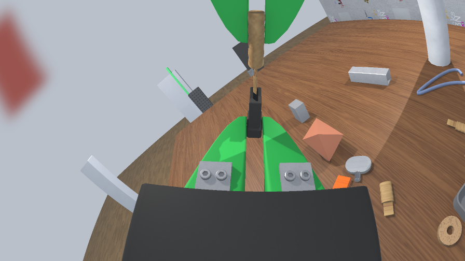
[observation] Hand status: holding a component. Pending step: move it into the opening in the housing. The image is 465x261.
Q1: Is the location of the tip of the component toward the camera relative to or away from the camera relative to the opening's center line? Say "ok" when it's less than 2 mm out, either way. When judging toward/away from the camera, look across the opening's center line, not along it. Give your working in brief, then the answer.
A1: Tip at (255, 89), opening at (255, 94)
Gap along the axis ≈ 0.2 mm
Pushed straight in, it lands at (255, 89)
Its miss has a component of 5.3 px away from the camera
Scale that way ≈ 0.82 px/mm
Offset = 5.3 / 0.82 = 6.5 mm
Final answer: Away
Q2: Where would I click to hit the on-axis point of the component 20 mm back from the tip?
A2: (255, 60)
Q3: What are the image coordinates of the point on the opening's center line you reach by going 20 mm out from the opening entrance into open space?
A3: (256, 64)
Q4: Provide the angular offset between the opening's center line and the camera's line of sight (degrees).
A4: 58
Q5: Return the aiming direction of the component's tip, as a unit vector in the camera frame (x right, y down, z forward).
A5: [0.04, 0.72, 0.69]
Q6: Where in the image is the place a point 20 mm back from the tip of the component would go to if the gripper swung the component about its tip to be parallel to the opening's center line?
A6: (255, 60)
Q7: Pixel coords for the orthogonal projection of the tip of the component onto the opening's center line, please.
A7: (255, 94)
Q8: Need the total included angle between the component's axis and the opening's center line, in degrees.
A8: 0
